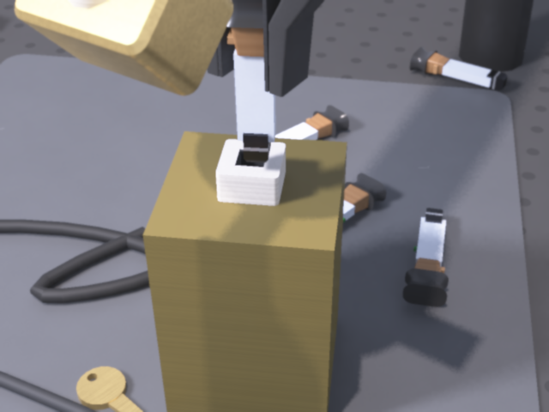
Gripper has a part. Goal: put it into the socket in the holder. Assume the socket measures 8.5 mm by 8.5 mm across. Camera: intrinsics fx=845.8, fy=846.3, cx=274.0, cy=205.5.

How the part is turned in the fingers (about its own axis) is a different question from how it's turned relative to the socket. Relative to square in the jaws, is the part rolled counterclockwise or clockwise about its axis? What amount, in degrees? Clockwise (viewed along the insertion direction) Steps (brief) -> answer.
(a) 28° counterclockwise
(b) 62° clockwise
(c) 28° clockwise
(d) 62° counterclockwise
Across its tip, its midline runs from (248,156) to (266,157)
Square in the fingers, that would run from (249,154) to (265,159)
So it's rolled about 28° counterclockwise
Answer: a
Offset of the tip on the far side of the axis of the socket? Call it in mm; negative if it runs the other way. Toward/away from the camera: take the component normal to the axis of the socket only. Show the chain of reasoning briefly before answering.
Tip at (257,156), socket at (251,158)
Gap along the axis ≈ 4.9 mm
Pushed straight in, it lands at (257,169)
Its miss has a component of 11.6 px toward the camera
Scale that way ≈ 1.81 px/mm
Offset = 11.6 / 1.81 = 6.4 mm
Answer: -6.4
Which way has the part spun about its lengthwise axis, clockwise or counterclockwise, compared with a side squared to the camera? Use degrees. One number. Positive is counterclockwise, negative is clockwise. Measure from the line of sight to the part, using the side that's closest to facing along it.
-8
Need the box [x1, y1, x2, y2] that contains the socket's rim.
[236, 149, 266, 166]
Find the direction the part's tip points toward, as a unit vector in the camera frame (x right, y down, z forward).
[0.01, 0.79, 0.61]
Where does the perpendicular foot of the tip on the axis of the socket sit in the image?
(251,145)
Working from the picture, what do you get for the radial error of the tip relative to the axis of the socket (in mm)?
6.7 mm
